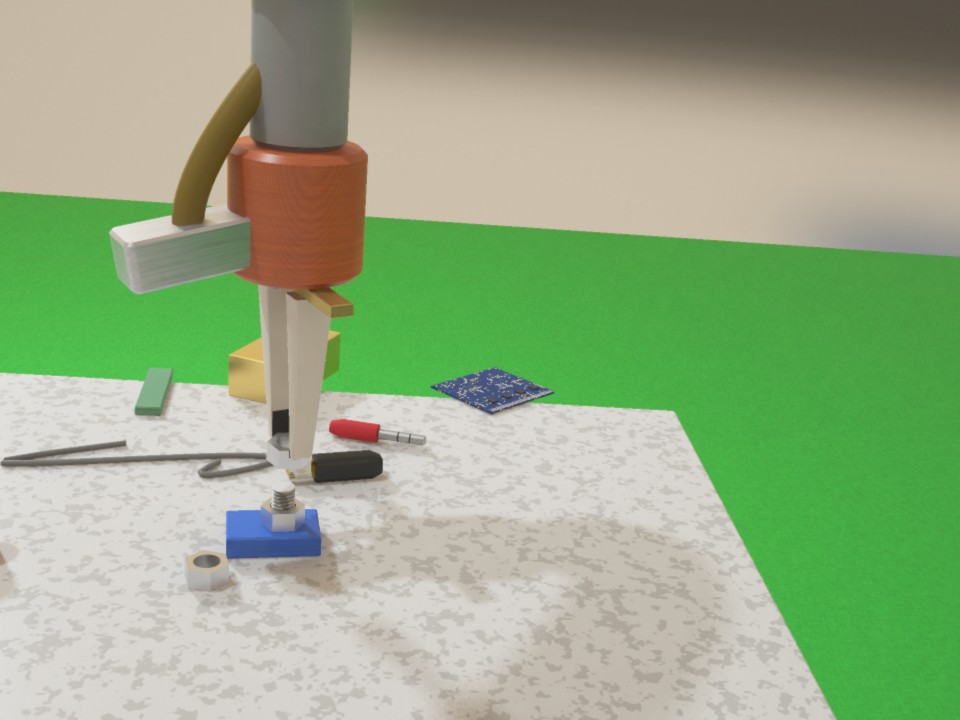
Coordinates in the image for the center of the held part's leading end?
(289, 460)

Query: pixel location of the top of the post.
(283, 486)

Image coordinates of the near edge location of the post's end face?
(283, 491)

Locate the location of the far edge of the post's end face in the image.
(283, 480)

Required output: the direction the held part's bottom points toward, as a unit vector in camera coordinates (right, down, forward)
[-0.11, 0.91, 0.39]

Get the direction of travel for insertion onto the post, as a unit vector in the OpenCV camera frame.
[-0.08, 0.94, 0.34]

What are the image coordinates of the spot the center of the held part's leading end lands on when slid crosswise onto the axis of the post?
(284, 455)

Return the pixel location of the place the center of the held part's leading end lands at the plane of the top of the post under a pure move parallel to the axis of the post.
(288, 490)

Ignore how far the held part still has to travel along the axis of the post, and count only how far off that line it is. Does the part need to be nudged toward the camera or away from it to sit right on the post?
Away from it

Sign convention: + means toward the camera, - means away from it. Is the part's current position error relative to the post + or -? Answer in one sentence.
The error is +.

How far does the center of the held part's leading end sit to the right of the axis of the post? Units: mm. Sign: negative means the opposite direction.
+2

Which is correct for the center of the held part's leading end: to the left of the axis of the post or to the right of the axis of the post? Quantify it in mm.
2 mm right

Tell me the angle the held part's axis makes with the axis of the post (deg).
3
